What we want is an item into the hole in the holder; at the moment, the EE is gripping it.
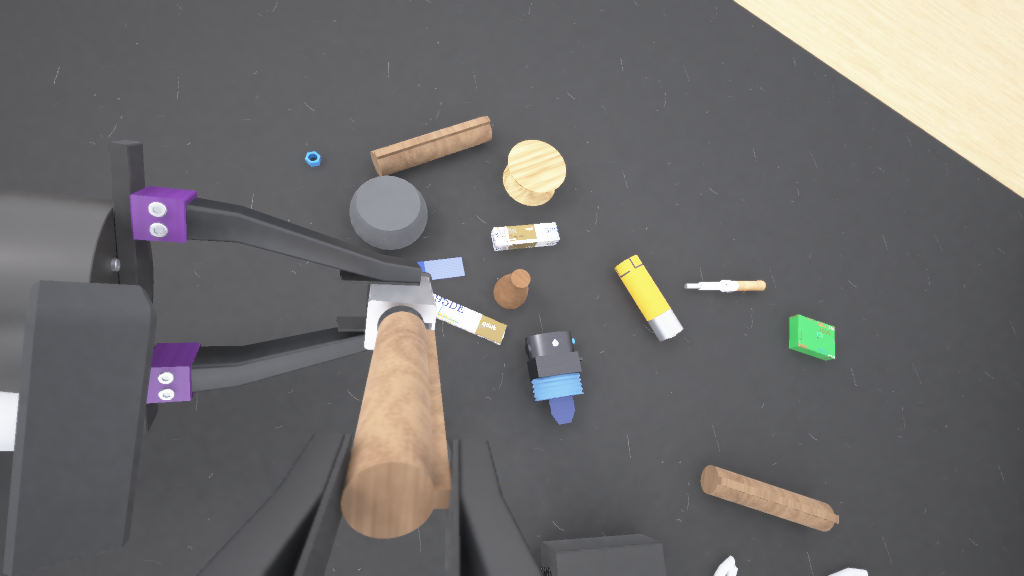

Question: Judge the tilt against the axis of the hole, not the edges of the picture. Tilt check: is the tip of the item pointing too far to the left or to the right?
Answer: right
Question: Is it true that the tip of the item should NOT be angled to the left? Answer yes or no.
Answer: no
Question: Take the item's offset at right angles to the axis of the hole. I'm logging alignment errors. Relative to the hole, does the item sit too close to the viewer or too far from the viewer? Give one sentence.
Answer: It sits too close to the viewer.
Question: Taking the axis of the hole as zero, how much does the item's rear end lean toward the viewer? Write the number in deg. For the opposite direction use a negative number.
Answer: 3
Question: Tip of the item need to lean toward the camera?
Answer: Yes
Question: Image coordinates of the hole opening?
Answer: (400, 327)
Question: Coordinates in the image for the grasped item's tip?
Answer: (402, 334)
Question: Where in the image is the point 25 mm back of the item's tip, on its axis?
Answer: (400, 359)
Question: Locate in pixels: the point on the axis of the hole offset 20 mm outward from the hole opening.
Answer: (402, 346)
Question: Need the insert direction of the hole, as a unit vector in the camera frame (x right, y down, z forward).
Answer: [-0.25, -0.32, 0.91]
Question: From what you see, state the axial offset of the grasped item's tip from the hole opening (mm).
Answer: 12.6
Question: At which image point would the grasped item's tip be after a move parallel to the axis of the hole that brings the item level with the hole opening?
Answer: (401, 322)
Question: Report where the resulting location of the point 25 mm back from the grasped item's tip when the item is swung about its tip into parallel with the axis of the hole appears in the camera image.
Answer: (403, 361)
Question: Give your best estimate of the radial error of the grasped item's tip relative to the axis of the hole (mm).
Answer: 2.3
